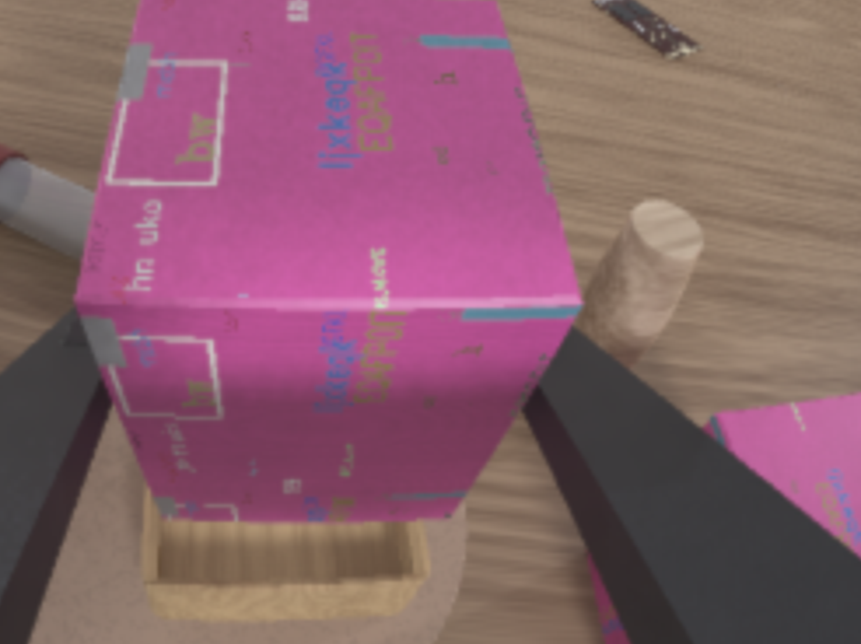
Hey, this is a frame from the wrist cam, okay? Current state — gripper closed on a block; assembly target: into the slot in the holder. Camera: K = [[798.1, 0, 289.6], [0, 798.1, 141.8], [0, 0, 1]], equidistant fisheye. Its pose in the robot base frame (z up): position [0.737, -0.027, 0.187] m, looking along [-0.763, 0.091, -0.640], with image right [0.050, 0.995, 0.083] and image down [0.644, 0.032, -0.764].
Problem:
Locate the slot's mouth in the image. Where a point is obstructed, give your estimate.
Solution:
(282, 465)
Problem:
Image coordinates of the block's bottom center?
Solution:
(306, 397)
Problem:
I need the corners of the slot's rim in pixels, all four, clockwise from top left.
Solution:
(166, 364), (386, 366), (416, 571), (156, 575)
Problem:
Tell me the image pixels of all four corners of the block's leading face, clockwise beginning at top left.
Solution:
(185, 287), (422, 289), (445, 516), (166, 516)
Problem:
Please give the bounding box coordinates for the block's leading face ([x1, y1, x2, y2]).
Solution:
[166, 287, 445, 516]
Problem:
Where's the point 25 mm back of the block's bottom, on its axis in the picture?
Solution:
(311, 328)
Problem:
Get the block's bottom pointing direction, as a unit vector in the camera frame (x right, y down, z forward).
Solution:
[-0.02, 0.69, 0.72]
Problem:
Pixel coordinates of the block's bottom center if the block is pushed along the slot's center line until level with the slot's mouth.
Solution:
(293, 460)
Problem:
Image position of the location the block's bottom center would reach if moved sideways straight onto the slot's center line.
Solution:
(293, 402)
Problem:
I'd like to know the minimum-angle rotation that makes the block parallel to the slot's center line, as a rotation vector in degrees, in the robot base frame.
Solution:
[-4, -6, 0]
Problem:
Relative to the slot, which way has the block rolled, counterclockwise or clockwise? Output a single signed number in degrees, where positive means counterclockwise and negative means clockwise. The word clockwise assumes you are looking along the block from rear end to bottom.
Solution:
-3
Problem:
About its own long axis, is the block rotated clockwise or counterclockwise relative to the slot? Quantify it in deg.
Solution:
3° clockwise
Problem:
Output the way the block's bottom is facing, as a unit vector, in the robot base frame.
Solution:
[-0.11, 0.07, -0.99]
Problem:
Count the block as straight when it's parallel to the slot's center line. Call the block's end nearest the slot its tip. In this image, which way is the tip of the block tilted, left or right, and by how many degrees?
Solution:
Right, 3 degrees
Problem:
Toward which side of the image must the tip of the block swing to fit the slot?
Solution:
Left
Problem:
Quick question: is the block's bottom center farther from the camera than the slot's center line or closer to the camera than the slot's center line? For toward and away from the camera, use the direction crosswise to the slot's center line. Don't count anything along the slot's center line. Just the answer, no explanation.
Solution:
farther
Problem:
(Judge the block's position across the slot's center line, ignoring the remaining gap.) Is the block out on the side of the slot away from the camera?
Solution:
Yes
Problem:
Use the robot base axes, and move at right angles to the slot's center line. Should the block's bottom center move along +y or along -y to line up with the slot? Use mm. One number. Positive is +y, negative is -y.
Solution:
-2.4
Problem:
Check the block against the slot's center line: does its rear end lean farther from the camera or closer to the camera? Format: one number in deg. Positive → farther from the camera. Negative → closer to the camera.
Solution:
-7
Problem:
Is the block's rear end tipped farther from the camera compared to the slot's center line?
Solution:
no
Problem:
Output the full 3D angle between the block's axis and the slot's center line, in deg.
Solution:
7
